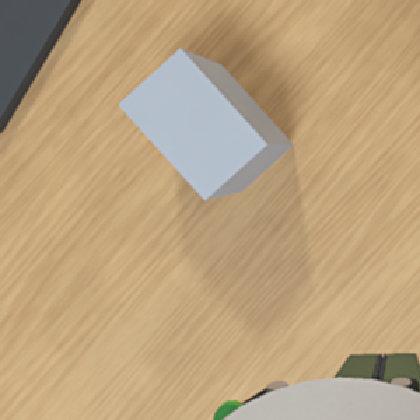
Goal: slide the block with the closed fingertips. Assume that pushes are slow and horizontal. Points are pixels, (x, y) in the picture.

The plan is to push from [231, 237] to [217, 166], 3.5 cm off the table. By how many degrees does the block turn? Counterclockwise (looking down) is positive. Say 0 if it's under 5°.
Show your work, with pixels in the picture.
In the picture, it goes mostly up.
The center of mass is at [214, 126]. Projected to the push's height, it's at [208, 126].
The push's line passes through the center of mass.
Pushing up, through the center of mass, slides it with almost no turn.
Answer: 0
